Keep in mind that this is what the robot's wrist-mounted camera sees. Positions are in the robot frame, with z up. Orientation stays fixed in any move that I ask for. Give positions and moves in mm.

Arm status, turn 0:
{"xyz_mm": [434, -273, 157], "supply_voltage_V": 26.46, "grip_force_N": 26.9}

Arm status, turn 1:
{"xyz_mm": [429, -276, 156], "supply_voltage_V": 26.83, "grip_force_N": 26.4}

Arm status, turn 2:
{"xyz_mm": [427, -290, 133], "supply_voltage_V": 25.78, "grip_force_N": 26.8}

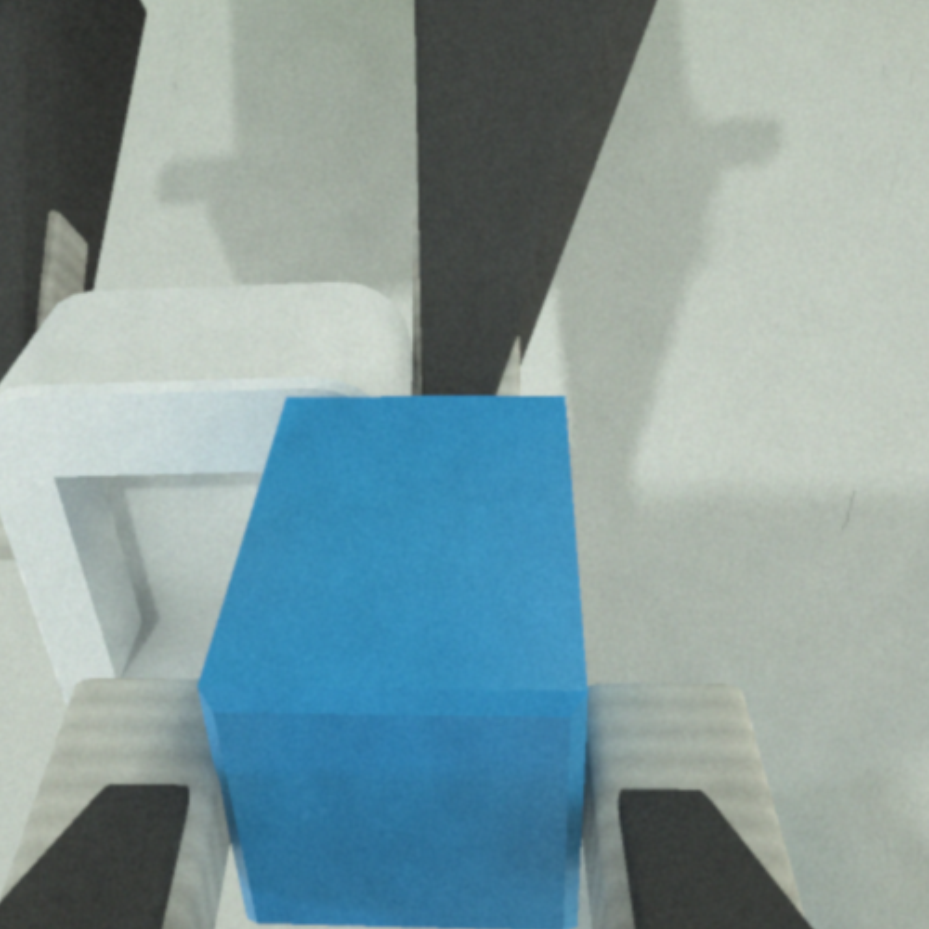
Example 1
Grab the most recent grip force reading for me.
26.8 N
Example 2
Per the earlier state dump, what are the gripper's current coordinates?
[427, -290, 133]
